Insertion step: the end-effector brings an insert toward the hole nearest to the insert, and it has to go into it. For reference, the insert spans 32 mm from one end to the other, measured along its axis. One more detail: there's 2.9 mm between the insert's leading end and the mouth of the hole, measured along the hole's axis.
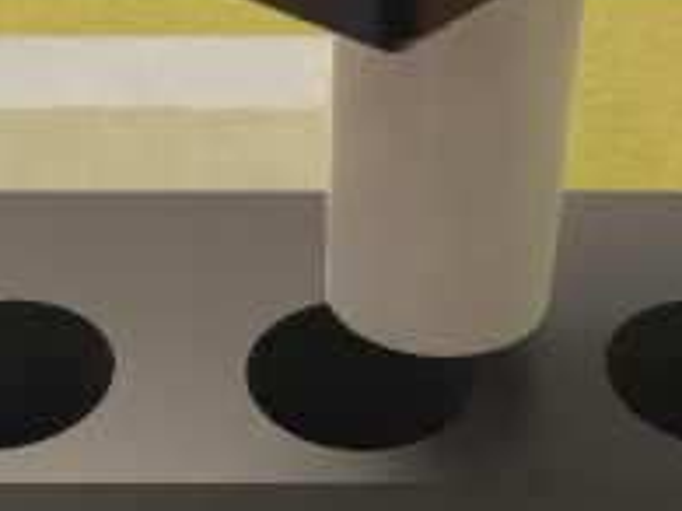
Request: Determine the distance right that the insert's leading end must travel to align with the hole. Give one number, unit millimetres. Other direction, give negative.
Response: -3

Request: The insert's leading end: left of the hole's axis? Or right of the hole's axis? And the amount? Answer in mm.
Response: Right, 3 mm

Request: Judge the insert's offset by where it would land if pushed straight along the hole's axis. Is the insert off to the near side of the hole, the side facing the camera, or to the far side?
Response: far

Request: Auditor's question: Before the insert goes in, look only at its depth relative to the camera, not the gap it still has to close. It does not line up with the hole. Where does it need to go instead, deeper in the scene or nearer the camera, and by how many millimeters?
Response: Nearer the camera, 3 mm

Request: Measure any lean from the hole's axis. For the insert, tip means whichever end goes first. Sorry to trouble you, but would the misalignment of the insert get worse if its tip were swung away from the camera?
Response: No

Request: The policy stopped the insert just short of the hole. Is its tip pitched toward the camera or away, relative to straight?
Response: Its tip is pitched toward the camera.
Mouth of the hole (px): (360, 371)
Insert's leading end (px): (436, 288)
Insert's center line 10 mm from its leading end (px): (452, 87)
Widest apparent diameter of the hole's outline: 229 px
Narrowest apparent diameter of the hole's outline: 150 px
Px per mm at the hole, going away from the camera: 14.8
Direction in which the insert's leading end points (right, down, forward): [-0.01, 0.79, 0.61]
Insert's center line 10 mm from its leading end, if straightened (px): (450, 94)
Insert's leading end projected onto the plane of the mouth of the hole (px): (433, 338)
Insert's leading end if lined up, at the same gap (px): (361, 321)
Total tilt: 3 deg
